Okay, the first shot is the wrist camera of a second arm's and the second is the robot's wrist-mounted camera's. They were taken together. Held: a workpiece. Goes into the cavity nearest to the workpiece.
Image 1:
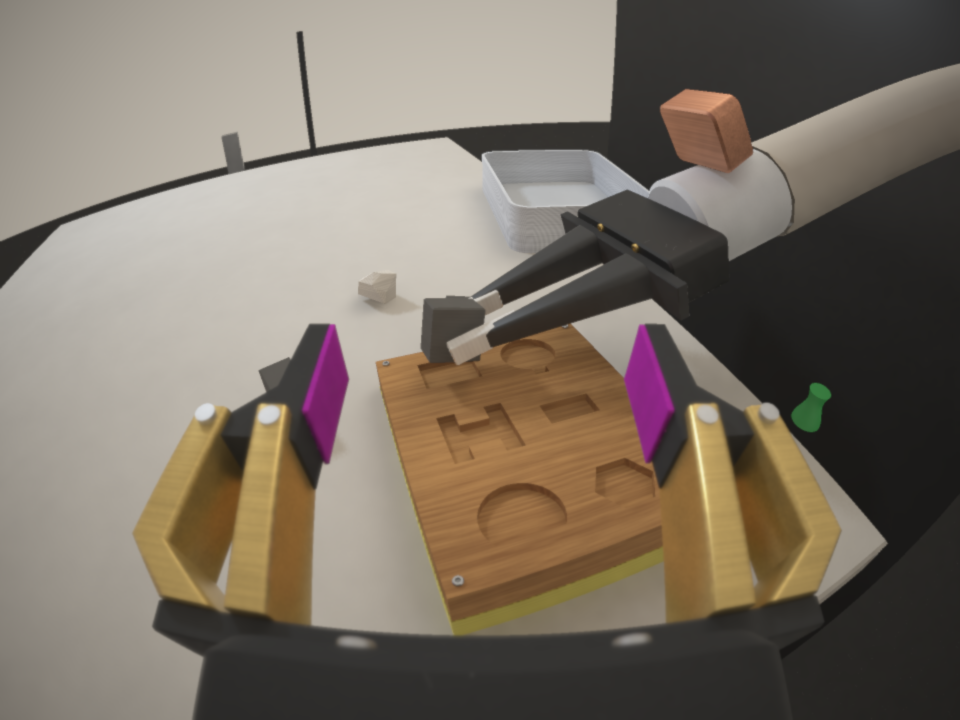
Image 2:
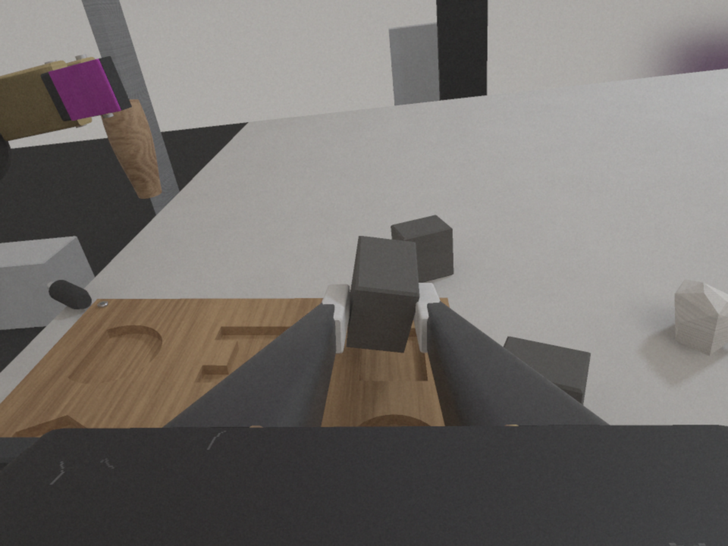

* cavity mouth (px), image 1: (448, 370)
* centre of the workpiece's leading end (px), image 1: (449, 355)
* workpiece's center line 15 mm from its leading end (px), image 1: (451, 328)
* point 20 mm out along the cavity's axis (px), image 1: (446, 338)
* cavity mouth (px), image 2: (392, 352)
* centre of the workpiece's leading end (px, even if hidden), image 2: (375, 322)
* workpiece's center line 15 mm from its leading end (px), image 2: (381, 292)
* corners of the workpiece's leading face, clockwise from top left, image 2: (352, 295), (399, 300), (401, 352), (348, 346)
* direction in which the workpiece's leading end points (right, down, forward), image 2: [-0.13, 0.74, 0.66]
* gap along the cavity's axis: 13 mm
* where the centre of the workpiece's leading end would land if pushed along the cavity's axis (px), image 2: (375, 352)
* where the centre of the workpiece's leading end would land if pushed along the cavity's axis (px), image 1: (451, 376)

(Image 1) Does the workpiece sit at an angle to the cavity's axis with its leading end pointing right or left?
left

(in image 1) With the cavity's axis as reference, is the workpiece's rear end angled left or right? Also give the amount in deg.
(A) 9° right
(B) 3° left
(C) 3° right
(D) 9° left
A

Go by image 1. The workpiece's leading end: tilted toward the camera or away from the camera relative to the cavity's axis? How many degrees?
11° toward

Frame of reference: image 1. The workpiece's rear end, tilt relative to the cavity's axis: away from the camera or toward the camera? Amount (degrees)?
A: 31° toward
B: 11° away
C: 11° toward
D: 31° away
B

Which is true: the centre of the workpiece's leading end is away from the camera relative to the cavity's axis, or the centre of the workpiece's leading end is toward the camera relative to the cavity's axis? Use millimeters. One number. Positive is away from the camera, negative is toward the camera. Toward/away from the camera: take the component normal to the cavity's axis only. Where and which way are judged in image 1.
-6

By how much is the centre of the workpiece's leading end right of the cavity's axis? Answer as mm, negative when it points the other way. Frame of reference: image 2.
-6

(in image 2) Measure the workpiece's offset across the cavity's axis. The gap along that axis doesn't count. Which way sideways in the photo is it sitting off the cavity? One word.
left

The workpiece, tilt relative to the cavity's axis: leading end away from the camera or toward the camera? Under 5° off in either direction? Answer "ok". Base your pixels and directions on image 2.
away

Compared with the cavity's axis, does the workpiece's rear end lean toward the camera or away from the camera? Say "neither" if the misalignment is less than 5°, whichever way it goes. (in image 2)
toward
